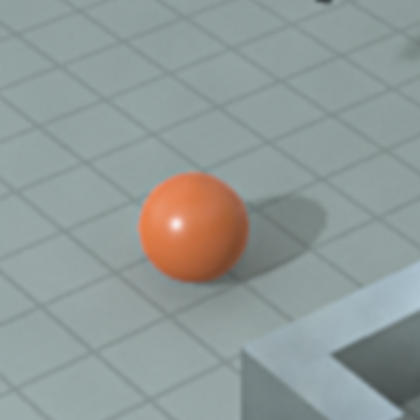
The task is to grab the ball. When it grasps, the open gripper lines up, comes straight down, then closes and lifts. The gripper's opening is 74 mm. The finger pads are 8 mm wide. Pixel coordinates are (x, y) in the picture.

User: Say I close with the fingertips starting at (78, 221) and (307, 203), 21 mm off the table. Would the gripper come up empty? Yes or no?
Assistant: No
